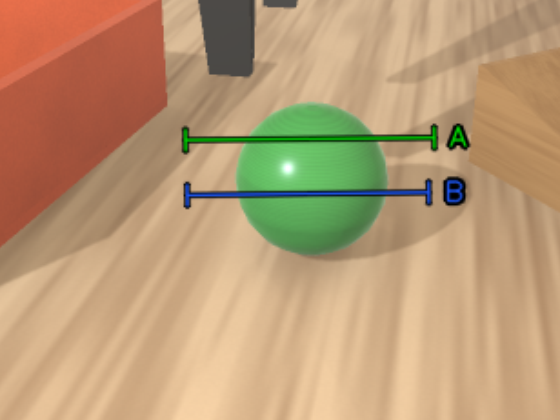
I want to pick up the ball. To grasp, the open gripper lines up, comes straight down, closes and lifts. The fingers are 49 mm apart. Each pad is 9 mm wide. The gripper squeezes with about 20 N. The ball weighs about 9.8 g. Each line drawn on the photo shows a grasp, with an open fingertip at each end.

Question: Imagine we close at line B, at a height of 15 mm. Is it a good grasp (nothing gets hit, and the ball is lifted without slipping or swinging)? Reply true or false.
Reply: true
